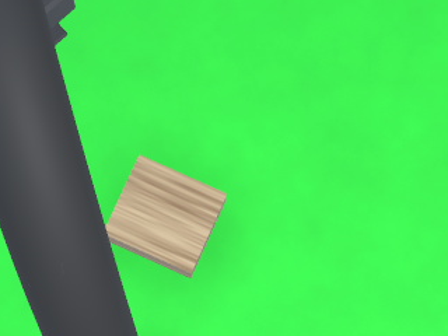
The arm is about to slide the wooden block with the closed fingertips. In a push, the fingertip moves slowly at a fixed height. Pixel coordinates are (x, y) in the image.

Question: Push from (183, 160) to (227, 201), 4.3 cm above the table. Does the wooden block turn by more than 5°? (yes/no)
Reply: yes
